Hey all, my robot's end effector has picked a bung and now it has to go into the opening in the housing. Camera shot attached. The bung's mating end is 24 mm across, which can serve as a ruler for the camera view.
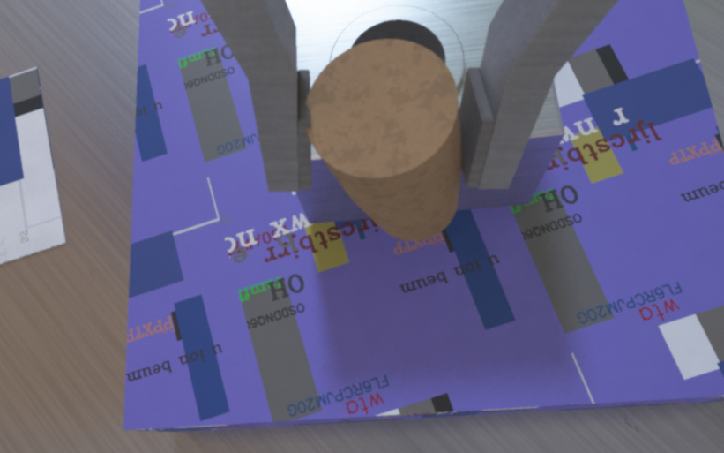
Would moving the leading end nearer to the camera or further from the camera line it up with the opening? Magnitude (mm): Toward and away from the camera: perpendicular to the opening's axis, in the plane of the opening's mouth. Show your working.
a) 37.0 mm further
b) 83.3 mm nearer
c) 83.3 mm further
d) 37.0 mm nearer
Leading end at (413, 199), opening at (395, 61)
Gap along the axis ≈ 2.5 mm
Pushed straight in, it lands at (413, 203)
Its miss has a component of 141.9 px nearer to the camera
Scale that way ≈ 3.83 px/mm
Offset = 141.9 / 3.83 = 37.0 mm
So: a

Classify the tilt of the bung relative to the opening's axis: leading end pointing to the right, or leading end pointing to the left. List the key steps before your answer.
Leading end at (413, 199)
30 mm back along its center line: (393, 144)
If it were straight, that would be at (415, 145)
The difference has a component of 21.6 px to the left
At about 5.48 px/mm, that's 21.6 / 5.48 = 3.9 mm
Its tail end leans asin(3.9 / 30) = 7° that way, so its leading end points to the right
So: right
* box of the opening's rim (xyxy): [347, 19, 445, 105]
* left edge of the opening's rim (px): (347, 63)
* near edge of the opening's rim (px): (396, 105)
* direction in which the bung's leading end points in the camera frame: [0.27, 0.33, 0.91]
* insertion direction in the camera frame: [0.14, 0.32, 0.94]
